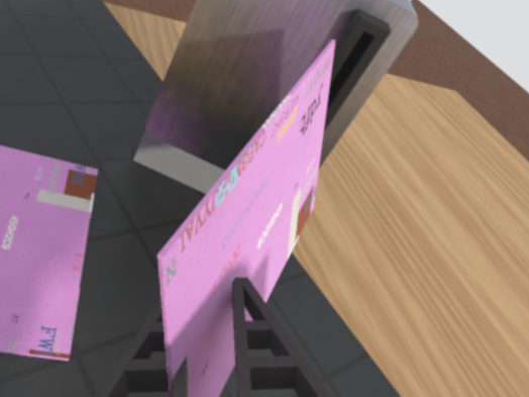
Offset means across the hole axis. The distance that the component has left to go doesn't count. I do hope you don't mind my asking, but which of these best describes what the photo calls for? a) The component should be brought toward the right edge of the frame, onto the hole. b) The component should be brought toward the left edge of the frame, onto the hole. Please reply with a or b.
b
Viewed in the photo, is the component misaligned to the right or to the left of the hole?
Right
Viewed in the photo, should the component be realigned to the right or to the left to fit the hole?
Left
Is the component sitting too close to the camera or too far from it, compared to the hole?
Too close
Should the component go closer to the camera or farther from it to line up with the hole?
Farther
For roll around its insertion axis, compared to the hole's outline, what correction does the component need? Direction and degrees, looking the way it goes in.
Clockwise 23°
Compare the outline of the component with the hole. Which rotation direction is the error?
Counterclockwise
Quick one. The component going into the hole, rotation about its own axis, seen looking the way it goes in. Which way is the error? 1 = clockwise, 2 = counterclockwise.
2
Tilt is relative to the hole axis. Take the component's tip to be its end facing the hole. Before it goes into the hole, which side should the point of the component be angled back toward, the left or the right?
It should be angled back toward the left.
